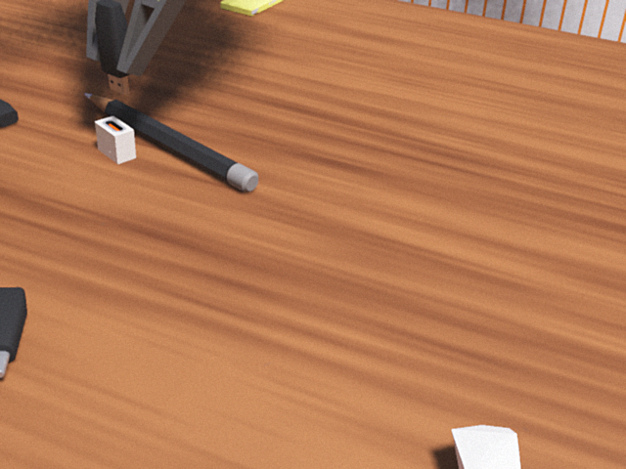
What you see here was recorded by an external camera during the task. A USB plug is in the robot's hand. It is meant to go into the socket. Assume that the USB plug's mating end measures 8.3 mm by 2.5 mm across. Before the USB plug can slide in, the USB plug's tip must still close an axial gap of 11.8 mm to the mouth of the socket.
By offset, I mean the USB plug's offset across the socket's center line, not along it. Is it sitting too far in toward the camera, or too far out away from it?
Too far out away from it
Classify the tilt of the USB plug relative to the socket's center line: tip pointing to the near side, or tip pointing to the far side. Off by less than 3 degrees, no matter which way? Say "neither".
neither
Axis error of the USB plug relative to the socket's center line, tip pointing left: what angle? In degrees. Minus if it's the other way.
-2
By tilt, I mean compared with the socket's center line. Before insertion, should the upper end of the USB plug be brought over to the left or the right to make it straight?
right
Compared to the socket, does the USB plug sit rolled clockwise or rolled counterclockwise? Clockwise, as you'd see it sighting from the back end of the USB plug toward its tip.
counterclockwise
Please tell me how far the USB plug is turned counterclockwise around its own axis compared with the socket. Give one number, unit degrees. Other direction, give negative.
10
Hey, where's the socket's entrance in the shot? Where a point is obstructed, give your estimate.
(114, 125)
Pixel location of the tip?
(119, 91)
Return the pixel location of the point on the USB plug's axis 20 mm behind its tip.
(112, 34)
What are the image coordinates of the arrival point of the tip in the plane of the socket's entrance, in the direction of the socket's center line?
(122, 123)
